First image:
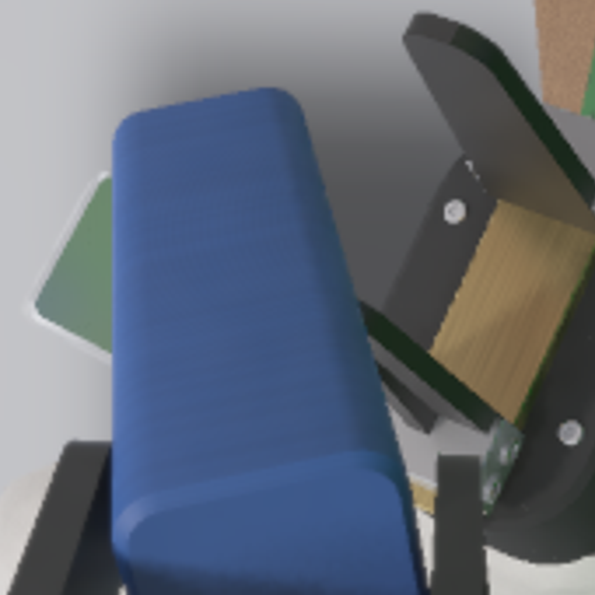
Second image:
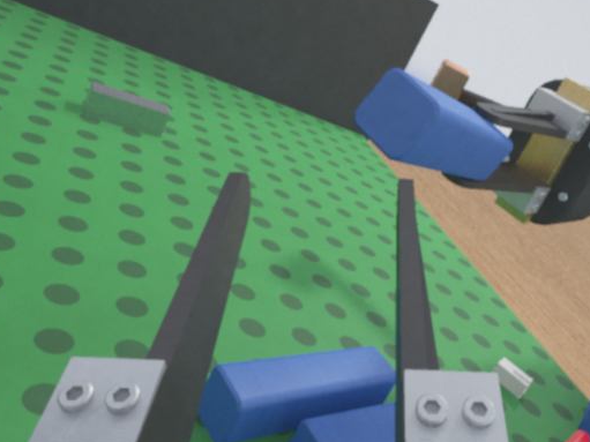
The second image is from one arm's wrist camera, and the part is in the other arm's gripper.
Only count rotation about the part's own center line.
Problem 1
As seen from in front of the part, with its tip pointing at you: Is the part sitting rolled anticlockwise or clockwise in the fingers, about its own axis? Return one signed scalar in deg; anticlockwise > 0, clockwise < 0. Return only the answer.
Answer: -10.4
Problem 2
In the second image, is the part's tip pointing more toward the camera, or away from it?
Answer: Toward
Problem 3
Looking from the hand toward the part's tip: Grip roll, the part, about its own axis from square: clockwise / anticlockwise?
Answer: Anticlockwise
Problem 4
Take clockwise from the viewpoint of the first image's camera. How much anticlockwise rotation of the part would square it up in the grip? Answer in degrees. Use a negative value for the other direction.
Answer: -10.4
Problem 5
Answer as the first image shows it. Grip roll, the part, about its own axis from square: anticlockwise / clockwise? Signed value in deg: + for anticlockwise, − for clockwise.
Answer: 10.4
